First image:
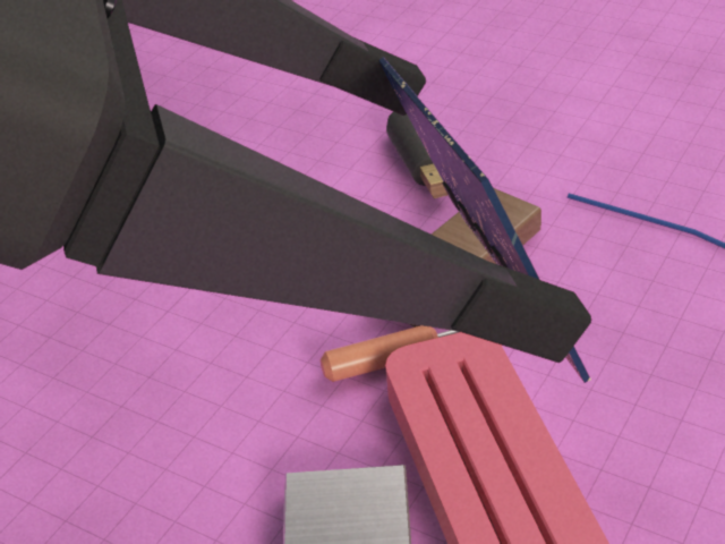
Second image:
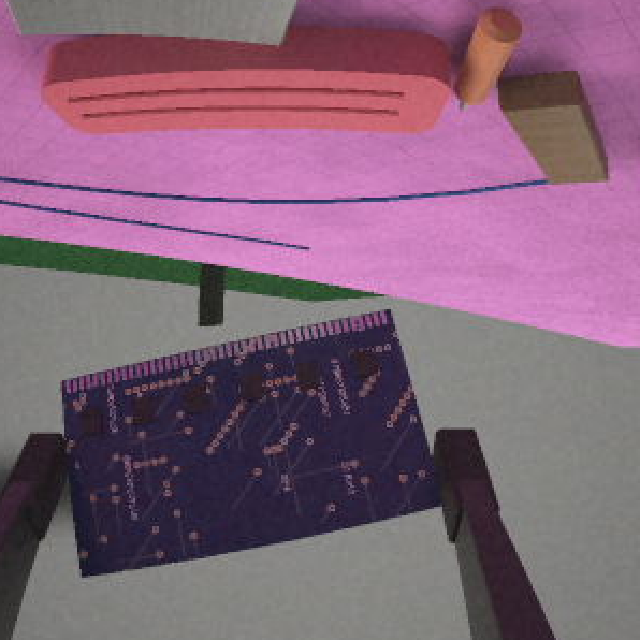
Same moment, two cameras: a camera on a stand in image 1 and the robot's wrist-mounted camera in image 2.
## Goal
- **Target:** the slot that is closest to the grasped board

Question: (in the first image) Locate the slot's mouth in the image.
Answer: (513, 467)
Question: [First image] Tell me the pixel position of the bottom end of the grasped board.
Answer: (518, 288)
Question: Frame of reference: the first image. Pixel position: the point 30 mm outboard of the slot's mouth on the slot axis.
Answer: (515, 391)
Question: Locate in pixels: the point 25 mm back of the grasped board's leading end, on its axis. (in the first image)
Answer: (475, 205)
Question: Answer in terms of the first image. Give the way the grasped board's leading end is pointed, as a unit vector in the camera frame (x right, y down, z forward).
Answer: [0.46, 0.76, 0.46]
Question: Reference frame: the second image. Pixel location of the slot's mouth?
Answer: (234, 108)
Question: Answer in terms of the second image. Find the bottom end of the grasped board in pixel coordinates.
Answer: (220, 345)
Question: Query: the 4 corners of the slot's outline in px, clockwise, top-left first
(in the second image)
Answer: (86, 115), (392, 111), (391, 114), (88, 117)
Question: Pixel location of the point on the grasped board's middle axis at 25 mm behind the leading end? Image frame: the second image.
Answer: (237, 438)
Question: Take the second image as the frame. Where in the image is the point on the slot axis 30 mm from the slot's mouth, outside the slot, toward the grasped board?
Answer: (226, 212)
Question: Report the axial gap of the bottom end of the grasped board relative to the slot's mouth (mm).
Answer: 64.6
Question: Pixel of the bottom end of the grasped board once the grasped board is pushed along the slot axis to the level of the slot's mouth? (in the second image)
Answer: (234, 108)
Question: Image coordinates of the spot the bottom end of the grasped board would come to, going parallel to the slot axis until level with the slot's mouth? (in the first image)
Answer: (513, 467)
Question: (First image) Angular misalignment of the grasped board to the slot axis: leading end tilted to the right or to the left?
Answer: right
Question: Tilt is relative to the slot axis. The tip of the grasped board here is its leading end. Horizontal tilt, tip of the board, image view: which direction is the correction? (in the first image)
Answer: Left
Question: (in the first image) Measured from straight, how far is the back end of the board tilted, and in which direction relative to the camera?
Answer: 5°, away from the camera
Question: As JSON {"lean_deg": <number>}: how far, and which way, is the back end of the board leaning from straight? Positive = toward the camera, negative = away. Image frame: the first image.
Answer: {"lean_deg": -5}
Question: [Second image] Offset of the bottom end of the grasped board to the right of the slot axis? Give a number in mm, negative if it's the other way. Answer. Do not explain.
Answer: 0.0
